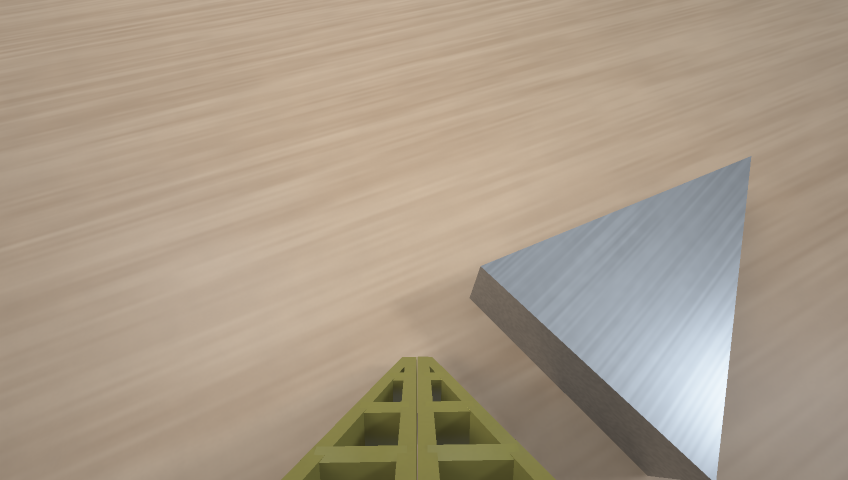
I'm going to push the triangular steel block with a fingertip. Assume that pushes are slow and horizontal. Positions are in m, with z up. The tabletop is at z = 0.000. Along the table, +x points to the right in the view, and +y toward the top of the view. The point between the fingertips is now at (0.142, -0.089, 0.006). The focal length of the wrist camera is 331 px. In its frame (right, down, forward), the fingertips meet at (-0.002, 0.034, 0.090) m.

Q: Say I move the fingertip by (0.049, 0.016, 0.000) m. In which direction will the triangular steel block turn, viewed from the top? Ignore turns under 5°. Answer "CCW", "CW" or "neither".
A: neither

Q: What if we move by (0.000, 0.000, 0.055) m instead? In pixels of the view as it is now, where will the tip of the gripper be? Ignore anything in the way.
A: (416, 273)

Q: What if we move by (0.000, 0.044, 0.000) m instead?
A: (418, 230)

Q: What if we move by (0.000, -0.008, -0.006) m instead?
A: (416, 399)

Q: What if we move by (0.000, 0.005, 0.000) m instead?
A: (417, 344)
